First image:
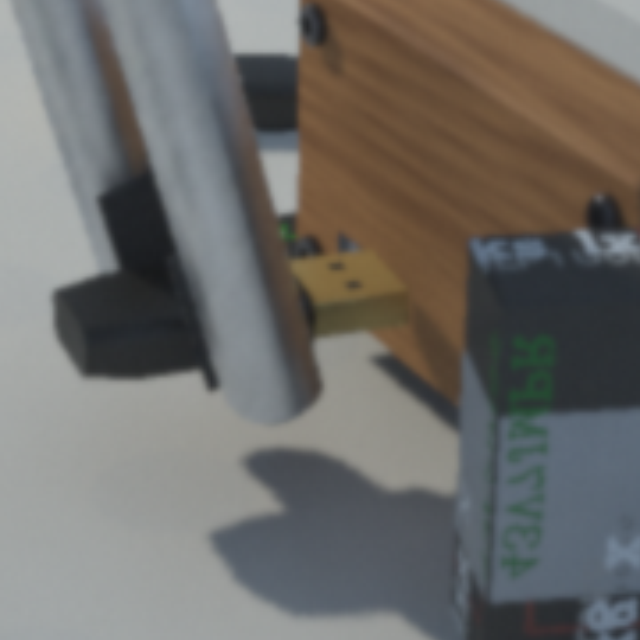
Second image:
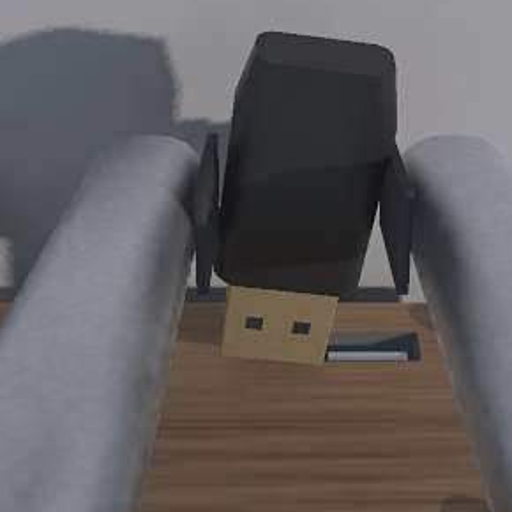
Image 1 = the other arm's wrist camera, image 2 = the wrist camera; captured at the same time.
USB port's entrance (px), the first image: (362, 268)
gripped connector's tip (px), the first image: (390, 286)
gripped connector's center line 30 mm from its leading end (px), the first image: (142, 322)
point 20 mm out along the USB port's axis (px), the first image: (213, 301)
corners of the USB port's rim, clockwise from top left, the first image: (338, 230), (389, 269), (388, 308), (337, 267)
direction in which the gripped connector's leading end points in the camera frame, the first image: [0.93, -0.18, 0.32]
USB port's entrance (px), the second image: (367, 346)
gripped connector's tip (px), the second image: (271, 347)
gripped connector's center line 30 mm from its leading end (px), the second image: (311, 131)
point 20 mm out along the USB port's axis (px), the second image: (377, 213)
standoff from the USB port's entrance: 3 mm
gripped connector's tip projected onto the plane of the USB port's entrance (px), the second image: (271, 365)
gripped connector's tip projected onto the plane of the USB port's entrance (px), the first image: (412, 281)
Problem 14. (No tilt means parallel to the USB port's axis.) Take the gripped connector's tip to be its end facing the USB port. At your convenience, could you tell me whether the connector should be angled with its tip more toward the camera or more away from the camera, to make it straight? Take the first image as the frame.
Away
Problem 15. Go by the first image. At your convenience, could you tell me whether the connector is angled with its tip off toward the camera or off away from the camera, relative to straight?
Toward
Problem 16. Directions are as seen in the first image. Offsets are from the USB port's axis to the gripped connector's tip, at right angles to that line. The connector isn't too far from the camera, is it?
No, it isn't.
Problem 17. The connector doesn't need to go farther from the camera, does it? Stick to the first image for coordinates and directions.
Yes, it does.
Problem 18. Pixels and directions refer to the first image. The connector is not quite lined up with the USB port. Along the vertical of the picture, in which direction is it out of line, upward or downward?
Downward
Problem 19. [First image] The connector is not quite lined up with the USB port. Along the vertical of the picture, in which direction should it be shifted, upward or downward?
Upward
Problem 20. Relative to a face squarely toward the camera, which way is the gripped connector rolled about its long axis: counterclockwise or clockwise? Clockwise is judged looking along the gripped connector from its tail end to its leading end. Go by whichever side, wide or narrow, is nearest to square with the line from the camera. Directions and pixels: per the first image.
clockwise
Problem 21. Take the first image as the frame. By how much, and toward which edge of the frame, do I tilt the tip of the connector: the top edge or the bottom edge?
4° toward the top edge
